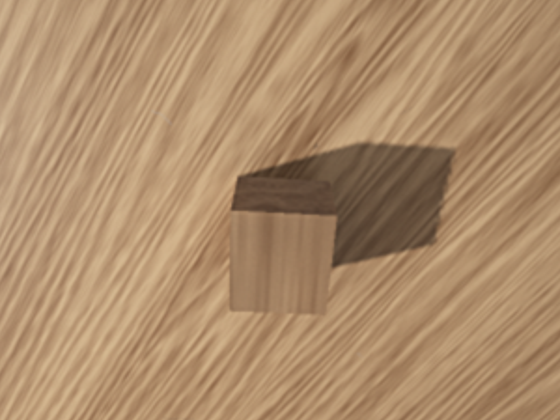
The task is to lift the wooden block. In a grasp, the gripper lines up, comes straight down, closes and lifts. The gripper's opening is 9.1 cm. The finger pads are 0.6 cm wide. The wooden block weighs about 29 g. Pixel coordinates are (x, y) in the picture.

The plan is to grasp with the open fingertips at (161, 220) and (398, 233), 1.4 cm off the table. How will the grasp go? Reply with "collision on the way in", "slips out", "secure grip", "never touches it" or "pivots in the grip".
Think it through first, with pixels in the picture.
Way in: clear.
The fingers overlap it by 1.8 cm from their tips.
Width at the pads: 3.6 cm
Once gripped, the pads press on it head-on.
Weight: about 29 g
Center of mass: (280, 244), 0.6 cm horizontally from the middle of where it's gripped
The pads can hold that.
Answer: secure grip
